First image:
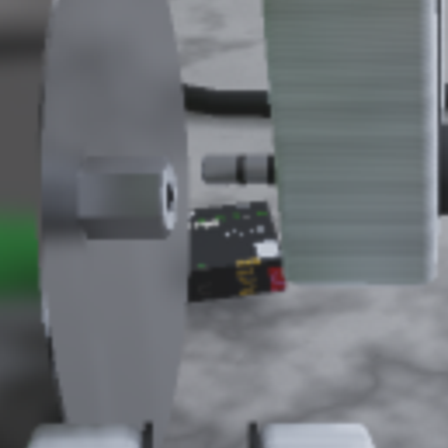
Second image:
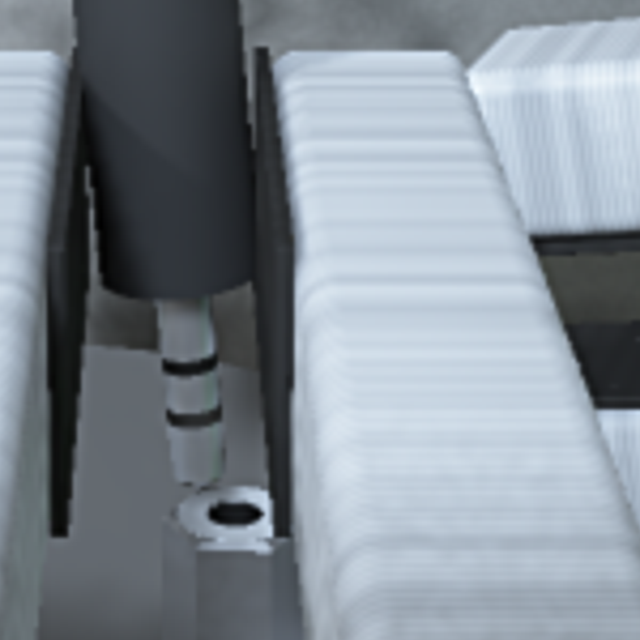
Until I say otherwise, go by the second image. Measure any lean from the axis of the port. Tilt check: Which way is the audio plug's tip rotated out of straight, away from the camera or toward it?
The tip is rotated 3° toward the camera.

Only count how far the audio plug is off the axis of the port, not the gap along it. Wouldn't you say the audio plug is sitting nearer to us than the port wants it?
Yes

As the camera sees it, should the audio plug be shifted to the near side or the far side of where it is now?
the far side

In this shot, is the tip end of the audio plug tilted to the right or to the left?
It's tilted to the right.

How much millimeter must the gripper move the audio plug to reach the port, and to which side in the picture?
2.2 mm to the right
